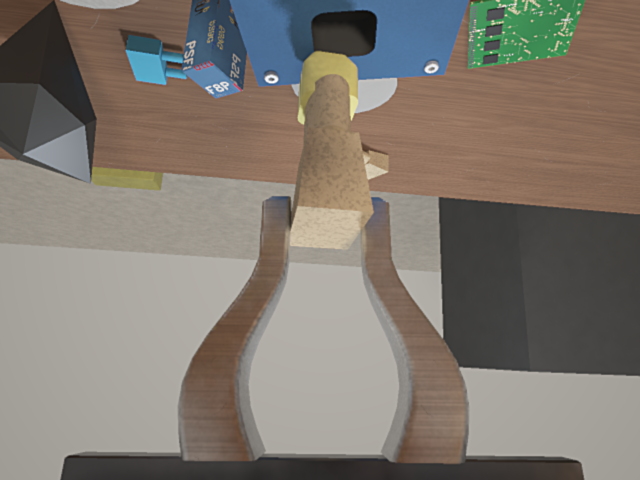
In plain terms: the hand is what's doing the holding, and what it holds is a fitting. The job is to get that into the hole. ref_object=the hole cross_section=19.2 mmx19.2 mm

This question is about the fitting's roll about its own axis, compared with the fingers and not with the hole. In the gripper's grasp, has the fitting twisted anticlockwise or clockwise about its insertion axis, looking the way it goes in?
Clockwise
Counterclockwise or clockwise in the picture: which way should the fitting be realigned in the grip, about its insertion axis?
counterclockwise
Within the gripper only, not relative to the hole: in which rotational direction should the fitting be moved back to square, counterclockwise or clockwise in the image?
Counterclockwise
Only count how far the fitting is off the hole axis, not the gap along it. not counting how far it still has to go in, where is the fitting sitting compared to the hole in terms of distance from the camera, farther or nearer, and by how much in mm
farther, 10.2 mm
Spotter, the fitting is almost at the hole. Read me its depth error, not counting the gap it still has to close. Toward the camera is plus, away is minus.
-10.2 mm
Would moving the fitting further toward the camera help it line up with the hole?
Yes
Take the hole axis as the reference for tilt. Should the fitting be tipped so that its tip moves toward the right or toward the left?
Its tip should move toward the left.
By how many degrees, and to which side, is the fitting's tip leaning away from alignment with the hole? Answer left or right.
2 degrees, right
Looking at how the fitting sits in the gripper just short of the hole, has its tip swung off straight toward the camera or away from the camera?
Its tip has swung 5° away from the camera.
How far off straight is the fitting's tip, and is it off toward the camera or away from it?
5°, away from the camera
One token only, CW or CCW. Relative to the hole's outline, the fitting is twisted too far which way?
CW
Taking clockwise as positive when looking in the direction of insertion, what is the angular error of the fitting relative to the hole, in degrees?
13°
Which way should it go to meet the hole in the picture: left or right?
Right
